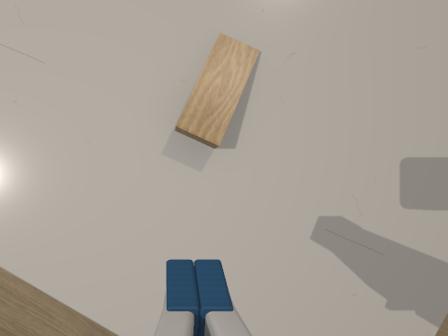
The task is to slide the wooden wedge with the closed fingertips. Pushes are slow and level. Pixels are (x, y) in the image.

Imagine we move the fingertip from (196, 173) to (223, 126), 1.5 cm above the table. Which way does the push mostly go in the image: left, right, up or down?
up

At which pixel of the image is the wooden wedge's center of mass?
(212, 101)

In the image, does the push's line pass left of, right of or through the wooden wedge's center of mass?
Right of it

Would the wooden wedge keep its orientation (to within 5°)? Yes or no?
No
